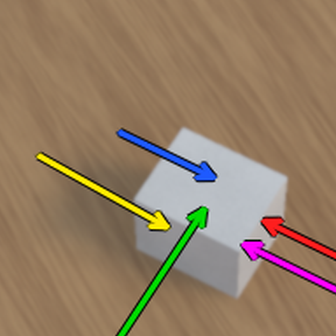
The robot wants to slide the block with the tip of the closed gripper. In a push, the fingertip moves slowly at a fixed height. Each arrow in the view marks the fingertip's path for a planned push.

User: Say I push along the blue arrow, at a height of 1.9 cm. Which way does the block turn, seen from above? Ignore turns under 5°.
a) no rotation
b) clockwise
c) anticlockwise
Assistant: b
